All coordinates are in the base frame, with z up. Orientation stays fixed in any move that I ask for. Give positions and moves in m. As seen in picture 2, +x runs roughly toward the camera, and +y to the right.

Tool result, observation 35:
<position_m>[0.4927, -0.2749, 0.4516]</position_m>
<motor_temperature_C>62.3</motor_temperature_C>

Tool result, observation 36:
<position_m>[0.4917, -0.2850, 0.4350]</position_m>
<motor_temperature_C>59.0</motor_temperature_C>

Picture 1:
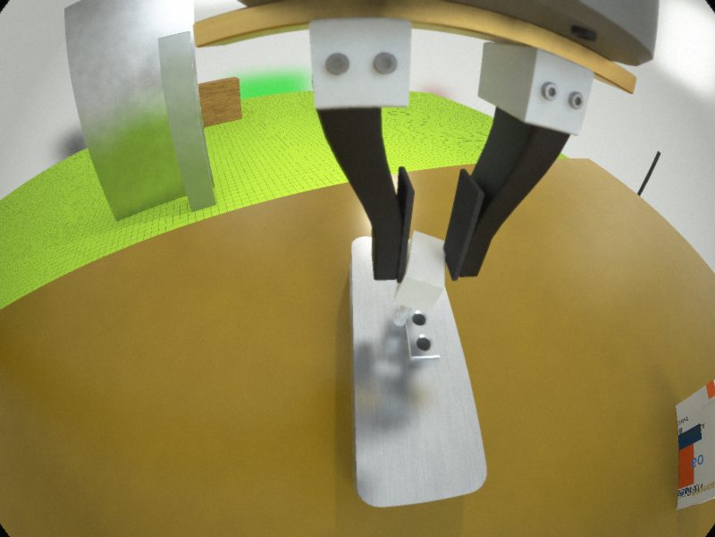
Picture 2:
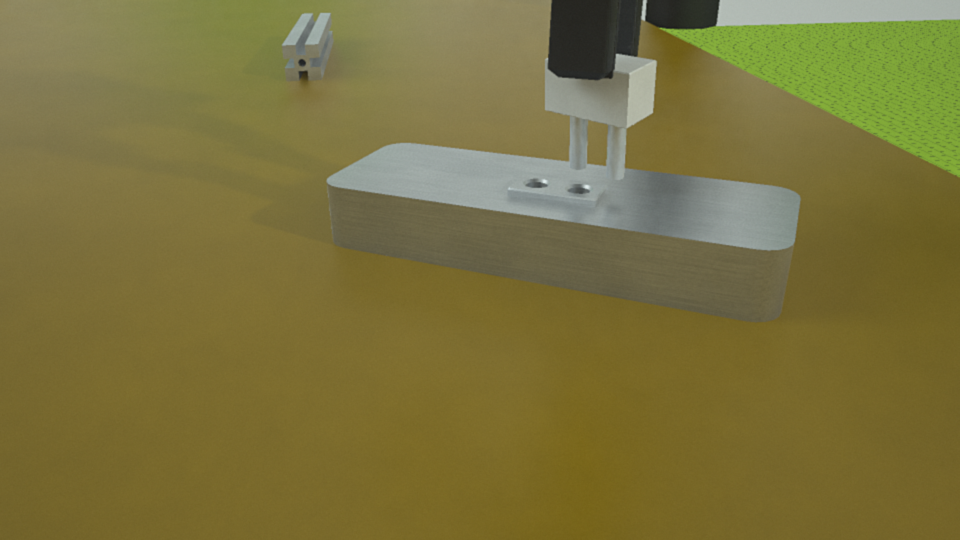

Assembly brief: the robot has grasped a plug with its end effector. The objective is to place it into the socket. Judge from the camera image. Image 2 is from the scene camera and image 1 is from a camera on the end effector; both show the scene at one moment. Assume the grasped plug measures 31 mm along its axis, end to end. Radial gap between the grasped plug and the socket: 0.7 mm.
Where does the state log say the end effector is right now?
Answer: [0.4917, -0.2850, 0.4350]
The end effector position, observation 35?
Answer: [0.4927, -0.2749, 0.4516]
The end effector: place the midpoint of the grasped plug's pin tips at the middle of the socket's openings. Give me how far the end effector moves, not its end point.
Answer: [0.0039, -0.0110, -0.0026]
